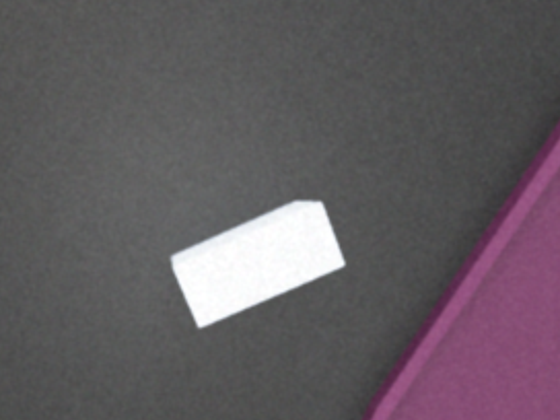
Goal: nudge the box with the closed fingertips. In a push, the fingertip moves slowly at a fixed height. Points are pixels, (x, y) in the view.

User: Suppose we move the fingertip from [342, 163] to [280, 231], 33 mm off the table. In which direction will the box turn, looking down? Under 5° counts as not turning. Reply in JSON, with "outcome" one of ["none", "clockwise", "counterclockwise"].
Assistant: {"outcome": "none"}
